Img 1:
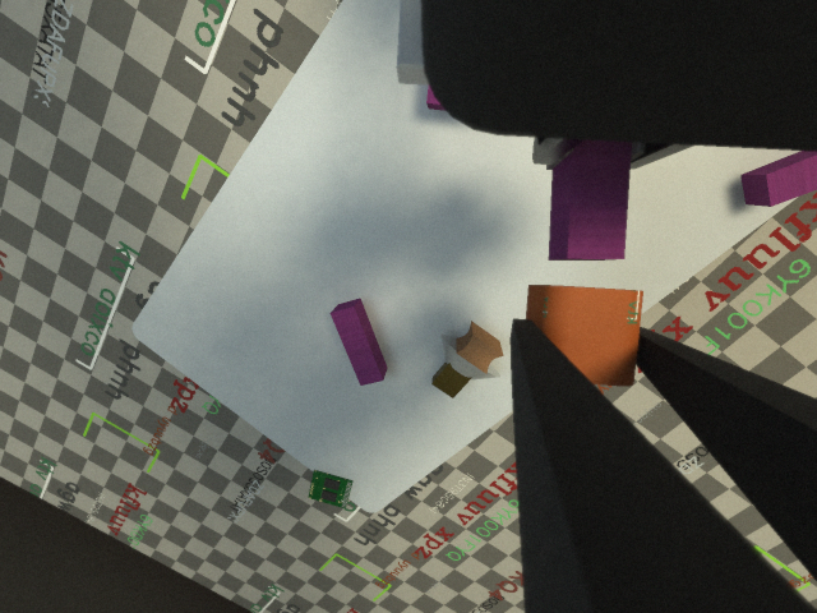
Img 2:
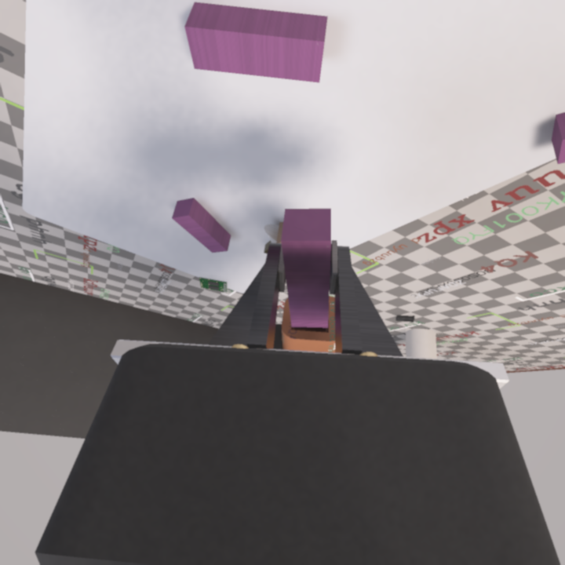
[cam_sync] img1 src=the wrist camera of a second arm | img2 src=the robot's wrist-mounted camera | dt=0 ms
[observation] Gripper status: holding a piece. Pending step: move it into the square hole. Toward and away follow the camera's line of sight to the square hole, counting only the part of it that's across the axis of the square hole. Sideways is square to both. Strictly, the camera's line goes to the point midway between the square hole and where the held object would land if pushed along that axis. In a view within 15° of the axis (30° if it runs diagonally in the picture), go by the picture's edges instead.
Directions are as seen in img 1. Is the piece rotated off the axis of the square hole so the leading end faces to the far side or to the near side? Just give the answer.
Far side
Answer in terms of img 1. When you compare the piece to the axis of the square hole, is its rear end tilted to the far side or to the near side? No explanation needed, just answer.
Near side
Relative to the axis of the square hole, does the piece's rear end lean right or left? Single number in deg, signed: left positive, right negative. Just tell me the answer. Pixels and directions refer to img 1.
2
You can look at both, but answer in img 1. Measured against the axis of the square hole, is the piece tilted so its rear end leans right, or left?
Left
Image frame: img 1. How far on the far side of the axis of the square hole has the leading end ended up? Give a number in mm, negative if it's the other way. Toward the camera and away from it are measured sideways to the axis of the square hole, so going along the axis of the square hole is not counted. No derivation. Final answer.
-4
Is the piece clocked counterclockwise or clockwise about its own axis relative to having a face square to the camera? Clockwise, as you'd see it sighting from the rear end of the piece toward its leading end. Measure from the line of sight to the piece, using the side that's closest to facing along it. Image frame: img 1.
Counterclockwise
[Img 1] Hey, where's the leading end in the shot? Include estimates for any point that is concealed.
(583, 259)
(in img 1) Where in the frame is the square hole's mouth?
(577, 287)
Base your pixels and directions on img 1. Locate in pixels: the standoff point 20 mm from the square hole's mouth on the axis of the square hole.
(582, 227)
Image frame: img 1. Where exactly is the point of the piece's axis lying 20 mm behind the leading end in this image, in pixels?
(586, 196)
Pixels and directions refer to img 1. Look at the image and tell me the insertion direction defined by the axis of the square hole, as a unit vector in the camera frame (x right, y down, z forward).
[-0.06, 1.00, 0.06]
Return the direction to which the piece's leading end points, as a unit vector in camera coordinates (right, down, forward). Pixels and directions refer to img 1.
[0.00, 0.99, 0.10]
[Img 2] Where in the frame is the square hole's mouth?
(310, 315)
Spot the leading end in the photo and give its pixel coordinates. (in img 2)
(310, 311)
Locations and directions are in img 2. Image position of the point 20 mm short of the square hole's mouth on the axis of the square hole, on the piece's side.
(312, 291)
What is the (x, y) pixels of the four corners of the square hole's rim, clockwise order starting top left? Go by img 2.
(294, 300), (329, 302), (328, 332), (291, 329)
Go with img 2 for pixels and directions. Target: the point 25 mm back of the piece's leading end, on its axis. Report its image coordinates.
(309, 279)
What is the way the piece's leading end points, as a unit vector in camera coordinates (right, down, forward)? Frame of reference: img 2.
[0.07, 0.62, 0.78]
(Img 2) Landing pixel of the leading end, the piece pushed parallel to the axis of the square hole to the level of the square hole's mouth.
(309, 322)
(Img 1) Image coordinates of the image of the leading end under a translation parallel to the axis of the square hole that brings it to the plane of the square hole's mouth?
(581, 287)
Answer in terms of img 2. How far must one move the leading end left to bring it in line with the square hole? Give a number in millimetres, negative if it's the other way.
0
